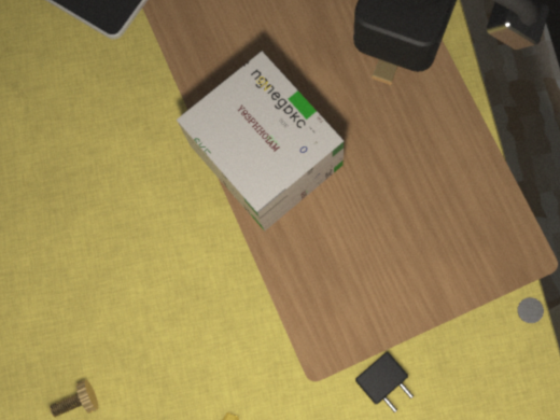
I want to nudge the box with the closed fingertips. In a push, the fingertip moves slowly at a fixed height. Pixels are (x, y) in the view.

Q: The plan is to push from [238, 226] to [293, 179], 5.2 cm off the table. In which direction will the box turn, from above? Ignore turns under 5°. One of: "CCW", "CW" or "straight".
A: CCW
